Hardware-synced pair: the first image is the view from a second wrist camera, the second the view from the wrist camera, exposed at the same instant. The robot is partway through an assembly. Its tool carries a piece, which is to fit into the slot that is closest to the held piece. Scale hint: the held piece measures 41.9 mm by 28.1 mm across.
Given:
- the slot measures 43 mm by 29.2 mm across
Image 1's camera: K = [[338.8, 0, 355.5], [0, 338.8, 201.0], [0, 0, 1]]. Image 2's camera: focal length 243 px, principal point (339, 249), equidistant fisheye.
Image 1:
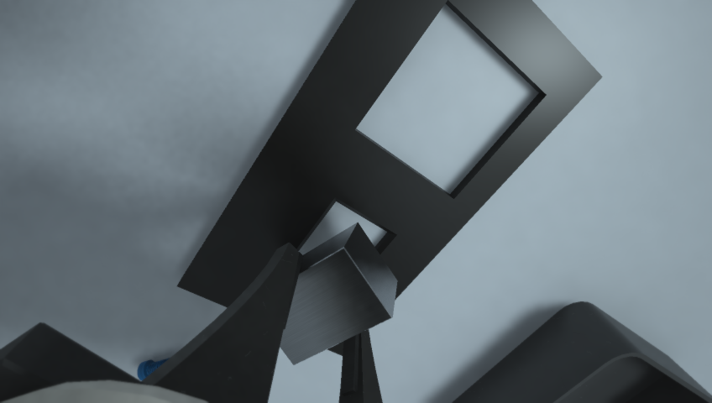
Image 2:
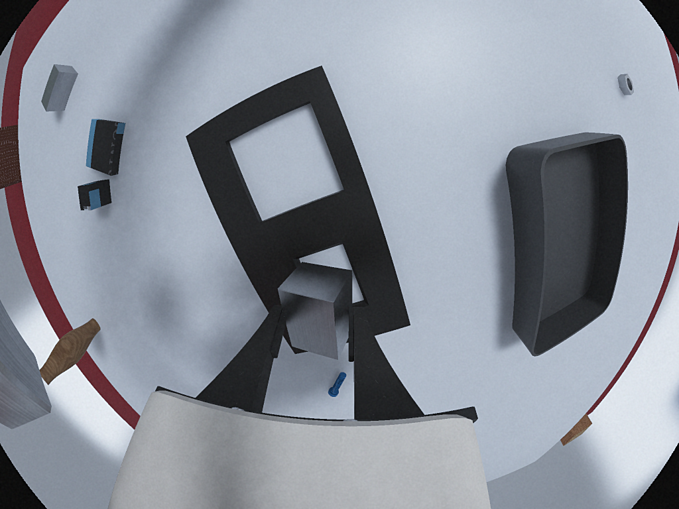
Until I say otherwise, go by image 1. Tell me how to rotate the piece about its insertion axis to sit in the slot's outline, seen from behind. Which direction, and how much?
Counterclockwise, 19.3 degrees

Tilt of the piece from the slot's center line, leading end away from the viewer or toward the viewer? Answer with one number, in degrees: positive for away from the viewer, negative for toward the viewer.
11.9

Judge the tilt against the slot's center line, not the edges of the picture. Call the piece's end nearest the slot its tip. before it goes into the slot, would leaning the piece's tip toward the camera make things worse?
no

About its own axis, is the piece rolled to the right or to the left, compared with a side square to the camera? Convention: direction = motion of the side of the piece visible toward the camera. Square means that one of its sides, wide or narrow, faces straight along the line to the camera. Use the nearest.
right
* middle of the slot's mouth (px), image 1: (336, 255)
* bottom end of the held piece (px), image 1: (335, 275)
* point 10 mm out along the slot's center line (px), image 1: (337, 269)
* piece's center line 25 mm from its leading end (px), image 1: (317, 309)
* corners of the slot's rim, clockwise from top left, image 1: (336, 203), (390, 236), (335, 300), (282, 275)
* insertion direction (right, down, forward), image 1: [-0.10, -0.43, 0.90]
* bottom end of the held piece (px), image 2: (328, 296)
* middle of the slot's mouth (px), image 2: (332, 283)
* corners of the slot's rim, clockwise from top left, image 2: (296, 260), (342, 245), (365, 304), (323, 315)
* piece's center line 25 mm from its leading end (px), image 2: (310, 327)
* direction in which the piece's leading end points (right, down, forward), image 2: [0.34, -0.46, 0.82]
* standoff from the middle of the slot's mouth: 14.4 mm
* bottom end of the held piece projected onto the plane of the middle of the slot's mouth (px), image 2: (330, 284)
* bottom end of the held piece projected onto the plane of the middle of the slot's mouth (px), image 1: (333, 255)

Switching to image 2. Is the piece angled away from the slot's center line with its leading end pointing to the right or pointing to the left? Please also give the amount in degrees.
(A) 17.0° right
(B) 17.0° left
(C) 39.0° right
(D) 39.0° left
A
